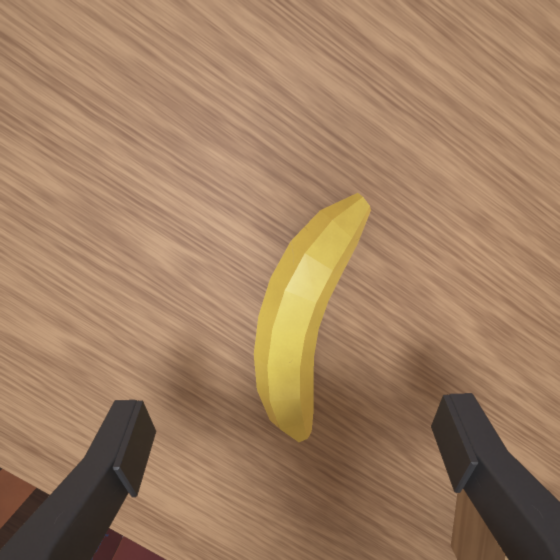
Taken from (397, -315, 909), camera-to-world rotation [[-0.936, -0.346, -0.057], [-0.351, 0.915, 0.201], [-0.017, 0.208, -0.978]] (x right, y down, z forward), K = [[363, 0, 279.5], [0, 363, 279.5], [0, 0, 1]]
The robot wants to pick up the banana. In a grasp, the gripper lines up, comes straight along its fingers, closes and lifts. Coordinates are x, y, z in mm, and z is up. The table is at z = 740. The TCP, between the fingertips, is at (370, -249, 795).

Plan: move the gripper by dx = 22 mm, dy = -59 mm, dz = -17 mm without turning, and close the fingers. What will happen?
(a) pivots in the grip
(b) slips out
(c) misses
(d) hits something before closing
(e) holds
c

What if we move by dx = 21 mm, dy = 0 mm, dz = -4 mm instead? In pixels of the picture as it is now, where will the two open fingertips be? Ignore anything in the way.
(98, 390) and (377, 385)

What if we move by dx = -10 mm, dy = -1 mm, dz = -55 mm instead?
(210, 358) and (410, 354)

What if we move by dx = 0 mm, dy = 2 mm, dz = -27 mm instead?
(172, 382) and (408, 377)

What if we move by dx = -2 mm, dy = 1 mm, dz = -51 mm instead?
(191, 357) and (395, 353)
